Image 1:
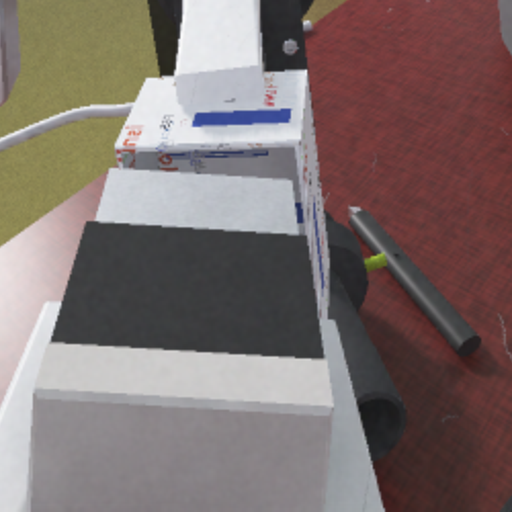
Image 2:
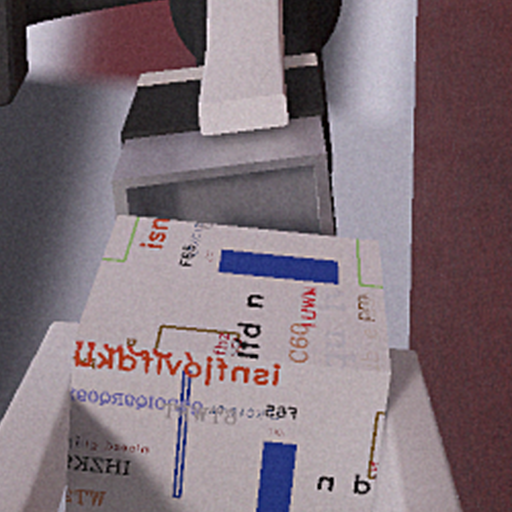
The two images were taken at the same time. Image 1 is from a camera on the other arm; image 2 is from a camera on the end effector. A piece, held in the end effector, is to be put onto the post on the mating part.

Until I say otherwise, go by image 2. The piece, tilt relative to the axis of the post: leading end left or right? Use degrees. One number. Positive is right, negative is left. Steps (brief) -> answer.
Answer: Leading end at (240, 314)
20 mm back along its center line: (225, 431)
If it were straight, that would be at (236, 413)
The difference has a component of 10.2 px left
At about 7.02 px/mm, that's 10.2 / 7.02 = 1.5 mm
Its rear end leans asin(1.5 / 20) = 4° that way, so its leading end points right
So: 4
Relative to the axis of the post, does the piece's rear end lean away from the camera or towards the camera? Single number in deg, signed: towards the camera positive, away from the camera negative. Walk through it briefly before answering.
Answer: If it were straight, the piece would be seen about 36° from end-on
It's seen about 45° from end-on
Its rear end leans 45 - 36 = 9° away from the camera, so its leading end points towards the camera
So: -9
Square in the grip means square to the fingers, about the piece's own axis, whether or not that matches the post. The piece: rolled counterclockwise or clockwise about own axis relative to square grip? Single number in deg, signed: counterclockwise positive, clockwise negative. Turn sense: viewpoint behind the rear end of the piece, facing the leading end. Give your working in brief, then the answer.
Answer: Across its leading end, its midline runs from (113, 301) to (367, 327)
Square in the fingers, that would run from (113, 301) to (367, 327)
So it's rolled about 0°
So: 0
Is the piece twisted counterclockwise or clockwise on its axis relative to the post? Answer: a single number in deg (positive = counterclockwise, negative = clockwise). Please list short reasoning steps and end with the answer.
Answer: Across its leading end, its midline runs from (113, 301) to (367, 327)
Matched to the post, that would run from (114, 322) to (367, 306)
So it's rolled about 11° clockwise
So: -11
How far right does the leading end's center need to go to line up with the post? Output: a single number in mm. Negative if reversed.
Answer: -2.7
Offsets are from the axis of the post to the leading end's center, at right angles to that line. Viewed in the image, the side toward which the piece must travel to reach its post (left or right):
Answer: Left
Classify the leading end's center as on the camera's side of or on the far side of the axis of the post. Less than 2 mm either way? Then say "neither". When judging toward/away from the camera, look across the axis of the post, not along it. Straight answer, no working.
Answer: far side
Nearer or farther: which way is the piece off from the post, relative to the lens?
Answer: Farther
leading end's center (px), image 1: (220, 253)
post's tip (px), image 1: (192, 287)
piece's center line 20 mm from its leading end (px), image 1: (235, 181)
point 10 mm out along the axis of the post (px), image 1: (195, 247)
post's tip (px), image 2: (228, 245)
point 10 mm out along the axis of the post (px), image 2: (226, 282)
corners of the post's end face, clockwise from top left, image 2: (111, 180), (326, 153), (342, 309), (130, 338)
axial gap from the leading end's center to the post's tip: 11.8 mm
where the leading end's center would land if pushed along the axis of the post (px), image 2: (241, 268)
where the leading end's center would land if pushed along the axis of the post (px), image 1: (219, 300)
